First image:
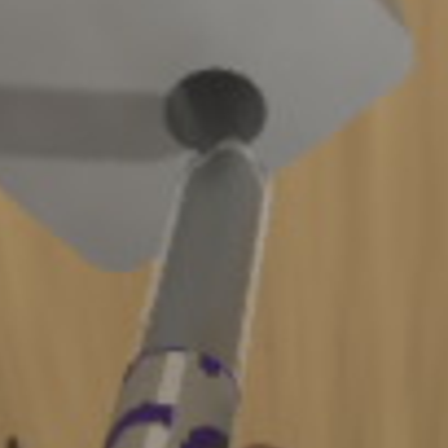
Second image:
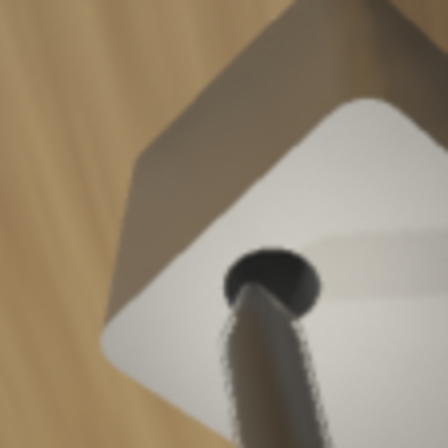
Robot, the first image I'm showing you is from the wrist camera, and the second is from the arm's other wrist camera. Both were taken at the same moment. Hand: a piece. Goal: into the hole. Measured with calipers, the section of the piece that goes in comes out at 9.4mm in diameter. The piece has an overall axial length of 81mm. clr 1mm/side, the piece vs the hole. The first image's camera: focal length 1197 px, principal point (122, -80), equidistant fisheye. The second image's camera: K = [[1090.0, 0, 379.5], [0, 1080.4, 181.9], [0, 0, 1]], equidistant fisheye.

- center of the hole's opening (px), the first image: (215, 112)
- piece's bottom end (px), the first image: (233, 146)
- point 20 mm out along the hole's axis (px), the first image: (213, 226)
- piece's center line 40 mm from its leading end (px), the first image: (180, 391)
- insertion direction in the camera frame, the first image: [0.07, -0.41, 0.91]
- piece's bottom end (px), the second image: (252, 290)
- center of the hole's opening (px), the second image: (272, 288)
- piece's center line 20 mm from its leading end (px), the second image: (277, 418)
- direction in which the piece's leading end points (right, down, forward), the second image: [-0.21, -0.56, 0.80]
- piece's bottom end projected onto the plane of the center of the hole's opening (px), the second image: (252, 273)
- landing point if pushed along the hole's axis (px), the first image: (233, 129)
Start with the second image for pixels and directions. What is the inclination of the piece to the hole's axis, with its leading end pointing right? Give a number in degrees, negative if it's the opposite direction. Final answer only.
-7
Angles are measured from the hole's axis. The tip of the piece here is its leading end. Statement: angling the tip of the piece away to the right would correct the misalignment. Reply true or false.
true
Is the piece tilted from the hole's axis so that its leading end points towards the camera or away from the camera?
towards
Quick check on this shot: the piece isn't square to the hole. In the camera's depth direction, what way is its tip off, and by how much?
Toward the camera, 4°
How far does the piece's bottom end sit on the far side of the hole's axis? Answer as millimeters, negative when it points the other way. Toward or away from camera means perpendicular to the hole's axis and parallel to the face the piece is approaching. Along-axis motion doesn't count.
-2.1
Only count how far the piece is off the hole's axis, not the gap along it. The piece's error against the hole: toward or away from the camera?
Toward
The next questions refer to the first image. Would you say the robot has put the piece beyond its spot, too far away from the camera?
Yes
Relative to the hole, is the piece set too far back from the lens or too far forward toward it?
Too far back from the lens, 2.3 mm.
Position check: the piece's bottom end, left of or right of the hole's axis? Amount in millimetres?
right, 2.0 mm
